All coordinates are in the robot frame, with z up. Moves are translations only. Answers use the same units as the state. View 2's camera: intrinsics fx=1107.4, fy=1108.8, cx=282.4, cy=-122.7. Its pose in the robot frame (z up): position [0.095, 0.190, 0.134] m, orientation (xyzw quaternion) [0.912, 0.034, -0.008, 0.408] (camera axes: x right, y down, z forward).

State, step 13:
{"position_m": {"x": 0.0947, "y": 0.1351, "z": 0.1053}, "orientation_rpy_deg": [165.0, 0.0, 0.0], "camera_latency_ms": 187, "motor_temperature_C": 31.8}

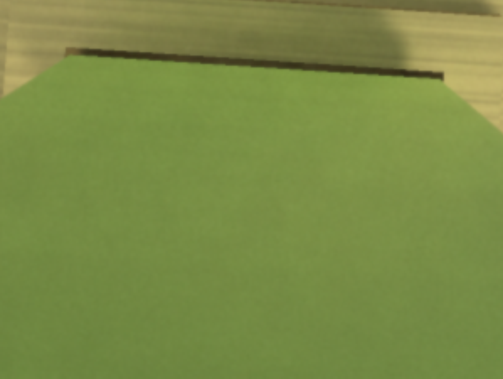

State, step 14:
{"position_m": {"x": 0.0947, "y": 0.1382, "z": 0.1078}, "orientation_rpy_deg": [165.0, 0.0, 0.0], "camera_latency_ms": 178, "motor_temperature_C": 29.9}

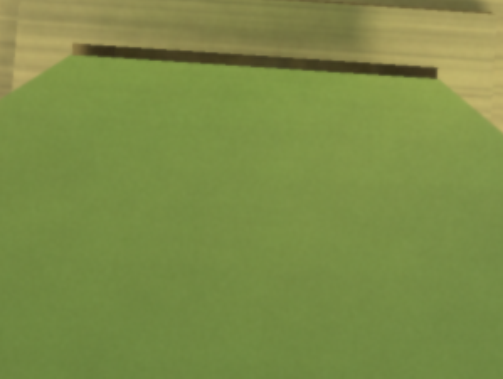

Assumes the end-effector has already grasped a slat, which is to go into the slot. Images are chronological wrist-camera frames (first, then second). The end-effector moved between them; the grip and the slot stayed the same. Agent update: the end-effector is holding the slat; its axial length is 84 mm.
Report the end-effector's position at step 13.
{"x": 0.0947, "y": 0.1351, "z": 0.1053}

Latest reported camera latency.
178 ms
